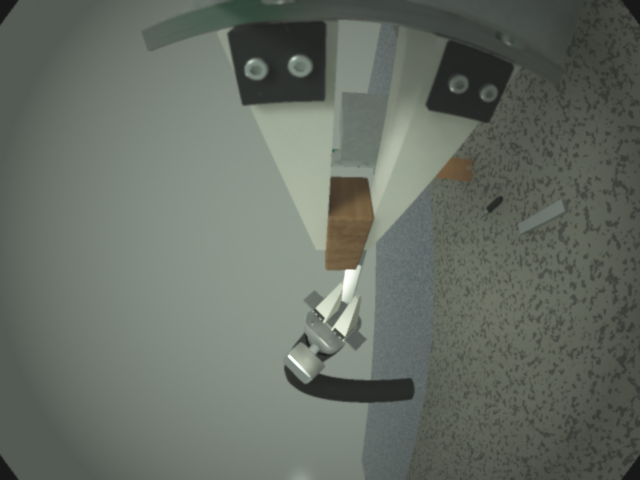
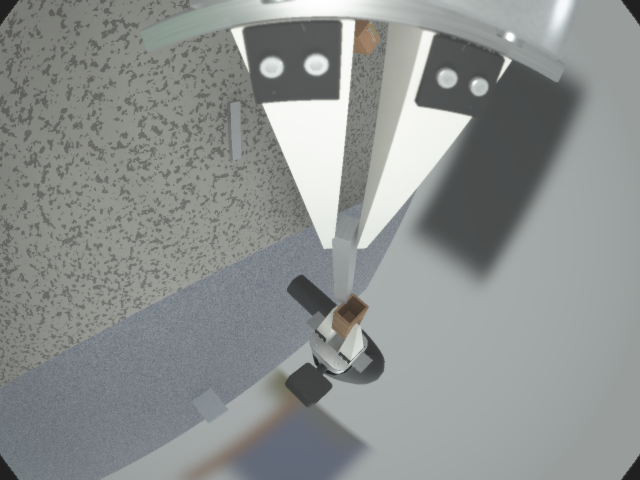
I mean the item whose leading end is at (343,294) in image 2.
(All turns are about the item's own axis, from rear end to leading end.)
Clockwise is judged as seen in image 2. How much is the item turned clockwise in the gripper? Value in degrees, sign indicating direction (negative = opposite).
+24

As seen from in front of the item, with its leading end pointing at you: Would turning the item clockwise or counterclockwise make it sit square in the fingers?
Clockwise

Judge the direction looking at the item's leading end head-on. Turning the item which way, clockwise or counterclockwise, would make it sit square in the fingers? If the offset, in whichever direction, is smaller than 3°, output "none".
Clockwise
